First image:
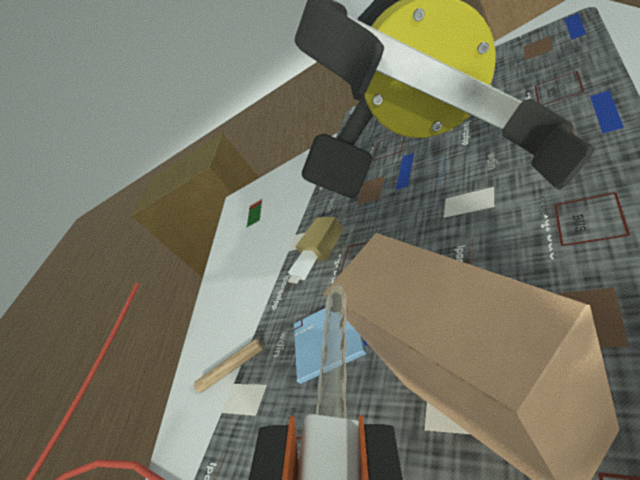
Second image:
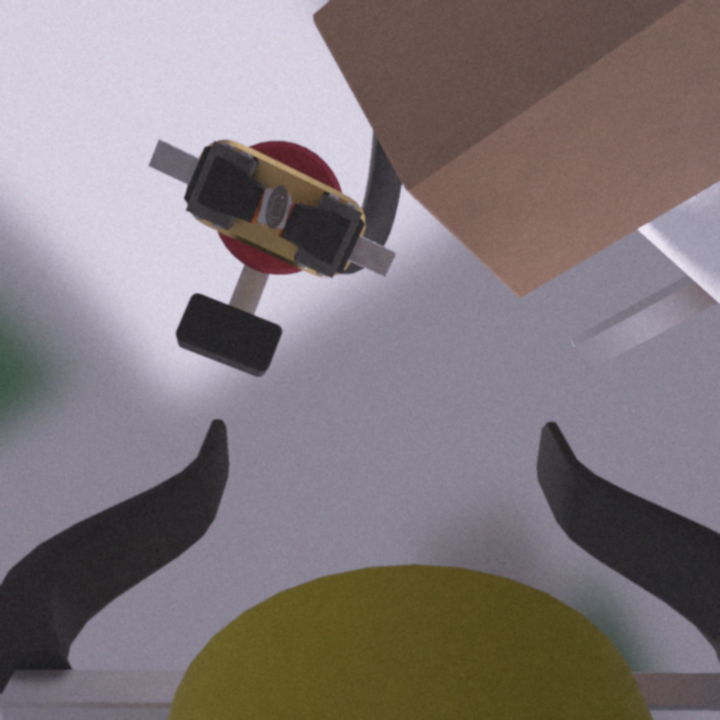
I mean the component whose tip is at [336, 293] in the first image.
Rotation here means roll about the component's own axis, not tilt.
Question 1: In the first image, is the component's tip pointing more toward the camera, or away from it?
Away

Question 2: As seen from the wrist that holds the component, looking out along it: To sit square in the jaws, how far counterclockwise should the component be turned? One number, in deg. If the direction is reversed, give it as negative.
9

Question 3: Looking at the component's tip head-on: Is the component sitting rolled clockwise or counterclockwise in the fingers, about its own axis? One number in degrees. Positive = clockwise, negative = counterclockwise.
-9
